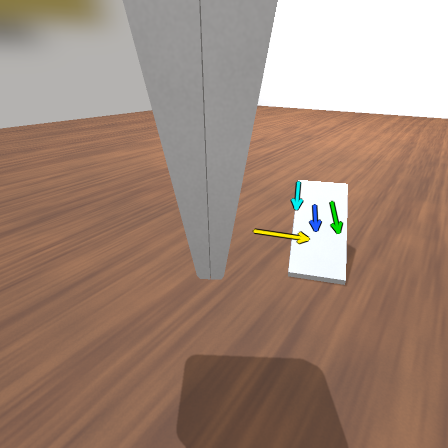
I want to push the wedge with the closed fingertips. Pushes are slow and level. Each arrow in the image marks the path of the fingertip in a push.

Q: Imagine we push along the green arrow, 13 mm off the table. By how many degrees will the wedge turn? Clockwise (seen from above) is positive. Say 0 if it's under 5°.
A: 22
